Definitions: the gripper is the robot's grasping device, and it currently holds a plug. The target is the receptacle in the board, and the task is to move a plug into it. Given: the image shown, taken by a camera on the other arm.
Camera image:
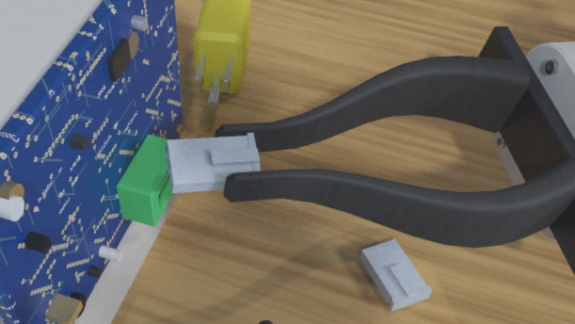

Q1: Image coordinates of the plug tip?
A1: (169, 166)
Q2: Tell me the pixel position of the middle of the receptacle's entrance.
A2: (168, 185)
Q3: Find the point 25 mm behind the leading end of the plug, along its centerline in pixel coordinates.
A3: (249, 161)
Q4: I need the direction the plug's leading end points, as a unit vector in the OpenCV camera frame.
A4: [-0.98, 0.09, -0.19]
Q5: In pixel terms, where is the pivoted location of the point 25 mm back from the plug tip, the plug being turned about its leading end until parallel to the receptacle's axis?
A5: (248, 187)
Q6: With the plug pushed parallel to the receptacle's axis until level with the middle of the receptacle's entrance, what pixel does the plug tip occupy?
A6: (156, 163)
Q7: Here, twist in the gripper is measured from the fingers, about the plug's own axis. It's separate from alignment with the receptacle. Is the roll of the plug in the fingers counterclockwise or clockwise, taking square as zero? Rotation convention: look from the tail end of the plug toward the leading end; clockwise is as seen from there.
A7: counterclockwise
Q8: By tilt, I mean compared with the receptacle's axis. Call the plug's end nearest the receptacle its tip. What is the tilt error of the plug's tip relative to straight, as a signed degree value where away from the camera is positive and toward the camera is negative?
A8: -25.8°
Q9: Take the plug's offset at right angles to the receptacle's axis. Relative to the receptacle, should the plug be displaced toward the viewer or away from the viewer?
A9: Away from the viewer
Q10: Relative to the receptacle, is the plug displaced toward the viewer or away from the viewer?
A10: Toward the viewer
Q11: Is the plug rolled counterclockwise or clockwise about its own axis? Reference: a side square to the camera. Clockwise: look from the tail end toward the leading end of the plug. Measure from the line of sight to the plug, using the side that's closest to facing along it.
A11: clockwise
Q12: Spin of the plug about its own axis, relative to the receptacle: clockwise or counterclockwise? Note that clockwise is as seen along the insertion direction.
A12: counterclockwise
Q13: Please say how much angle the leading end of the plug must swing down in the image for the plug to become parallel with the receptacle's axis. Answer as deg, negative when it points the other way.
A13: -18.6
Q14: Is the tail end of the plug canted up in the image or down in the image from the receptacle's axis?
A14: up
